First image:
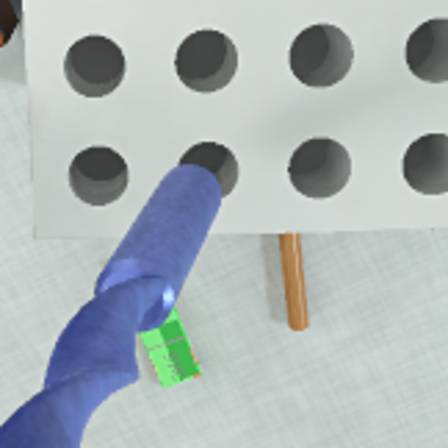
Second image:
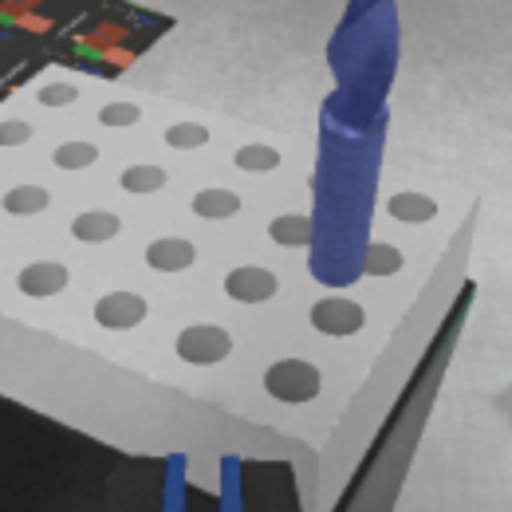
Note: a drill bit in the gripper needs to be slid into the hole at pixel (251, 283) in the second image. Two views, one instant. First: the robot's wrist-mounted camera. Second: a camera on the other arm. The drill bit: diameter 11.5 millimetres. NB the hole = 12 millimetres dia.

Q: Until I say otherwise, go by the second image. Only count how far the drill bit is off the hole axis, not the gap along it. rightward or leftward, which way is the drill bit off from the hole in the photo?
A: rightward
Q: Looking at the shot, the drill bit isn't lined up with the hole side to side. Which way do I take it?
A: Left
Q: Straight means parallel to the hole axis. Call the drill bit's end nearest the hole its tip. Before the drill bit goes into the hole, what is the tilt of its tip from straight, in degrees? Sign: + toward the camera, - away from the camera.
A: -14.6°
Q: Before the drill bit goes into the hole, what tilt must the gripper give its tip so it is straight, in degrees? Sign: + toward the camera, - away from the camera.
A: +14.6°
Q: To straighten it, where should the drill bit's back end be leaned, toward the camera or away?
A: It should be leaned away from the camera.
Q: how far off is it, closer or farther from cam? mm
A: closer, 13.2 mm
